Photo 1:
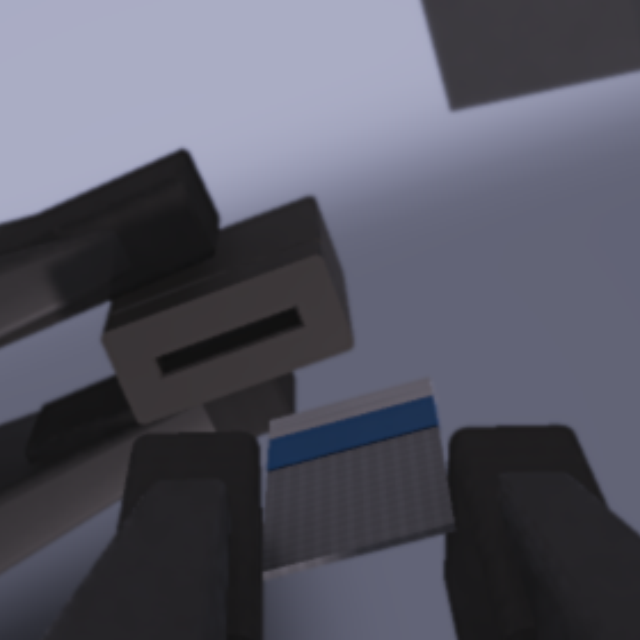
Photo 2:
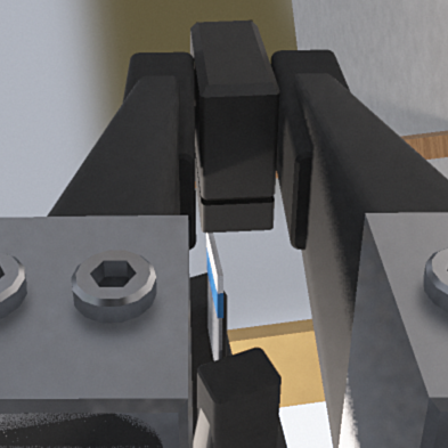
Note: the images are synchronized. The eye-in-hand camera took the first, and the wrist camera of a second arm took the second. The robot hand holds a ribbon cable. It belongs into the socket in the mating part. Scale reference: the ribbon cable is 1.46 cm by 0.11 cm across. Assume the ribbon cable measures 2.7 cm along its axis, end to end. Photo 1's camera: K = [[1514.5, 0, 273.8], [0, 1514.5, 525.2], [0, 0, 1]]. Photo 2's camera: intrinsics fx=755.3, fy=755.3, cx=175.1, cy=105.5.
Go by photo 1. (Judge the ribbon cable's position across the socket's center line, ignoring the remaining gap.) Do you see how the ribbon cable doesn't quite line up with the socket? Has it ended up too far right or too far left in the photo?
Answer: It's ended up too far right.
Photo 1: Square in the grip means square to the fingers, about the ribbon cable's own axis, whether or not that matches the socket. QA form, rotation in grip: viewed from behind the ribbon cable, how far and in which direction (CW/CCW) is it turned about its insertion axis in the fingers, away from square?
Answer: 16.2° CCW
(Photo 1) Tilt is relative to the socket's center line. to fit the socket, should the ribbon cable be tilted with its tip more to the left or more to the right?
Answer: left
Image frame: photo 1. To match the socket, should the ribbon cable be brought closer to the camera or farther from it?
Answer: Farther
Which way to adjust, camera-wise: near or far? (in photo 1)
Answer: Far.
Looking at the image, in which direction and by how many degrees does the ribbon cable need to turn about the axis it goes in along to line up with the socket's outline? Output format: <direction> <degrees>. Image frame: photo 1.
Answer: counterclockwise 3.4
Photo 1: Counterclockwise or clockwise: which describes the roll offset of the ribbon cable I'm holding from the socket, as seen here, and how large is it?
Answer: Clockwise, 3.4°.
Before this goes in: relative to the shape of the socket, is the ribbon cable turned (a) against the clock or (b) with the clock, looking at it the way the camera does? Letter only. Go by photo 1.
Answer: b
